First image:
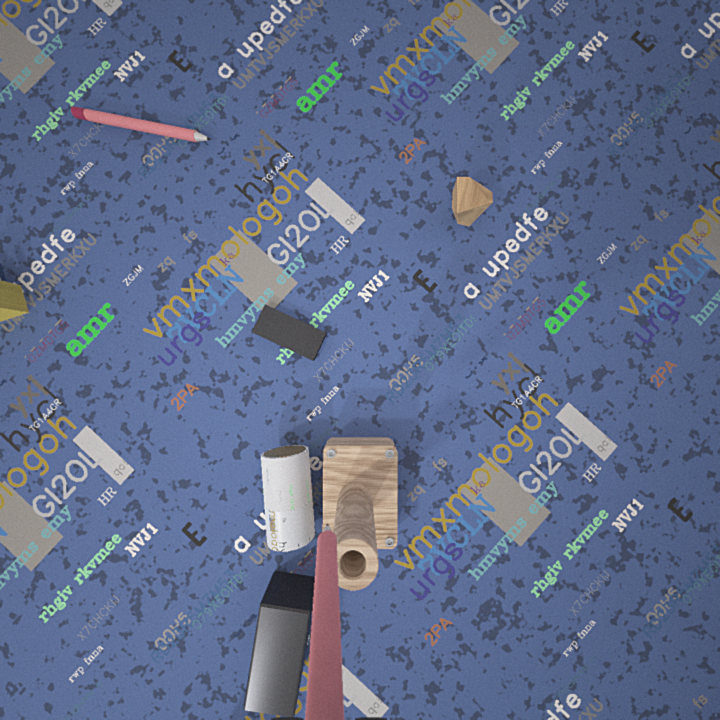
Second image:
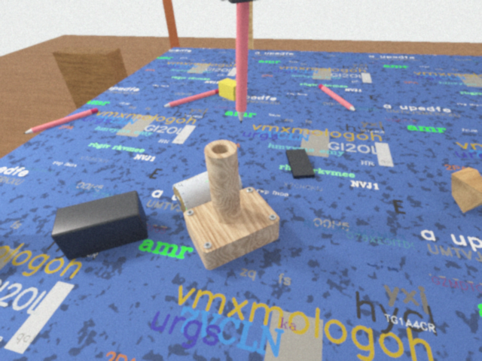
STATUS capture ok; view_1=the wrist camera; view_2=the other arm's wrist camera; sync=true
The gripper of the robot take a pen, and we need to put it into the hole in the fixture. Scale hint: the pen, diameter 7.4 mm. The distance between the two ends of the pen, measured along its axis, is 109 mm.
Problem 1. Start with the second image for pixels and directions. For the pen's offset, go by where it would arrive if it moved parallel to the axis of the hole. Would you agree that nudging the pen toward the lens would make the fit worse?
No
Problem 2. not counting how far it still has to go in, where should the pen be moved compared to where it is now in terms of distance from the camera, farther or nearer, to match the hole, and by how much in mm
nearer, 19.2 mm
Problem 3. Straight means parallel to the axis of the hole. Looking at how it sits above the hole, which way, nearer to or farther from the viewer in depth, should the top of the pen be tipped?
Away from the viewer
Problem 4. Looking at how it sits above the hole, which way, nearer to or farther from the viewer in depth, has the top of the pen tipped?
Toward the viewer
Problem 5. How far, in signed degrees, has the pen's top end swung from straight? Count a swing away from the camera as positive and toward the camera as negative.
-5°
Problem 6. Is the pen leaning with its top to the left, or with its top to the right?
Top to the right
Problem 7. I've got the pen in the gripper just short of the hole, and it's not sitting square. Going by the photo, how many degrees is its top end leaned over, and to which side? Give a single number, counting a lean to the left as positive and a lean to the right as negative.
-3°
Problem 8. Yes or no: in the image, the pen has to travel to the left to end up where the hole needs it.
Yes
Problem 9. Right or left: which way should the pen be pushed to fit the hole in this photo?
It should be pushed to the left.
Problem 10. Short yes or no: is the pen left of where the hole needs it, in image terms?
No
